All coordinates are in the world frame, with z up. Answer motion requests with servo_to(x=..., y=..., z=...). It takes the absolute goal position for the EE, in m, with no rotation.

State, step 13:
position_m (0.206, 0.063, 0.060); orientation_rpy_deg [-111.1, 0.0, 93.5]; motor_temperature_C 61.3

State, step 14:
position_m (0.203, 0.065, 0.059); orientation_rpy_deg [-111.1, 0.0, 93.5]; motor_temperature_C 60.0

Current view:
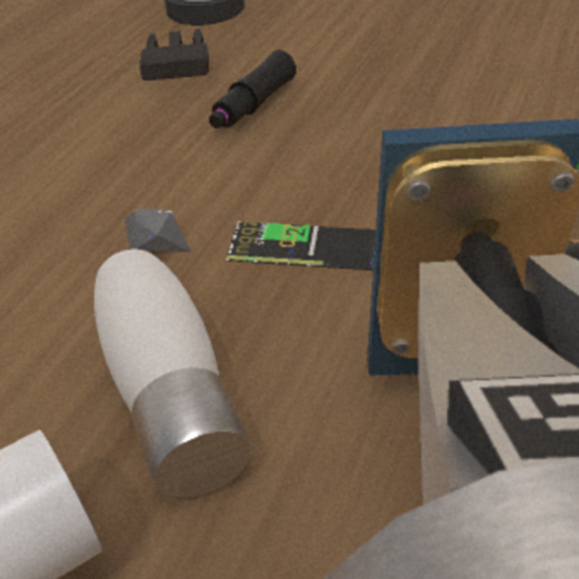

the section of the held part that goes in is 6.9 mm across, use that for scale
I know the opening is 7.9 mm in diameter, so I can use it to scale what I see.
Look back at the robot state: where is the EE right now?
(0.203, 0.065, 0.059)

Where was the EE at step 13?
(0.206, 0.063, 0.060)
